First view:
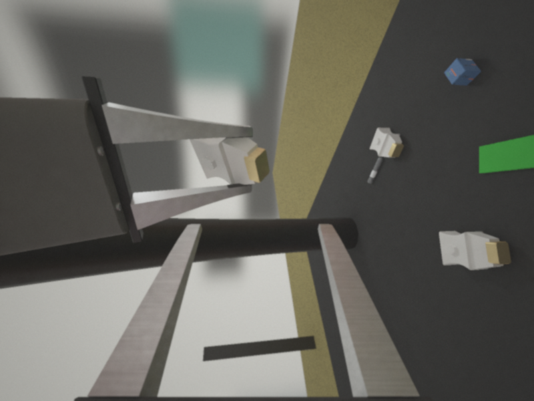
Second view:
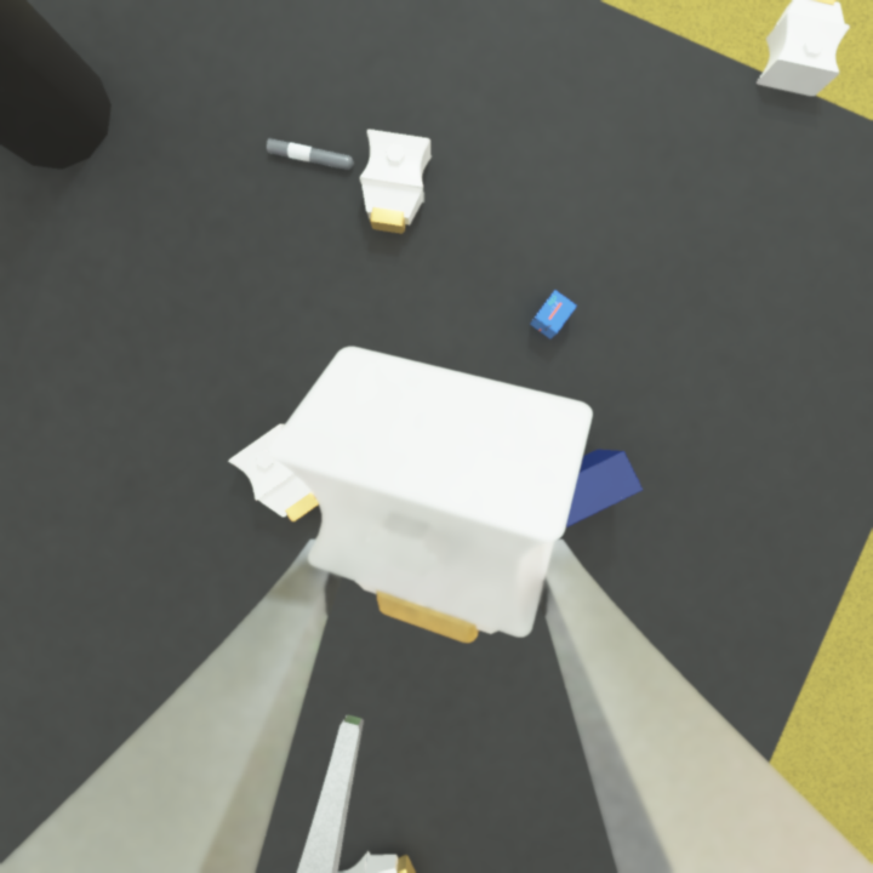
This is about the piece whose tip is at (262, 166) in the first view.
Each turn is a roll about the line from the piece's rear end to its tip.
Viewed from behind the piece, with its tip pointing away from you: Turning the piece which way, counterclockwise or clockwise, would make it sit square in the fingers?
counterclockwise
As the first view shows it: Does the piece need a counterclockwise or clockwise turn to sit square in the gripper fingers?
clockwise
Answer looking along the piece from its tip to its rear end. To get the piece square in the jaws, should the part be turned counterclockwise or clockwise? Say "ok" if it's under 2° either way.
clockwise
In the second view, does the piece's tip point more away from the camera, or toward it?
away
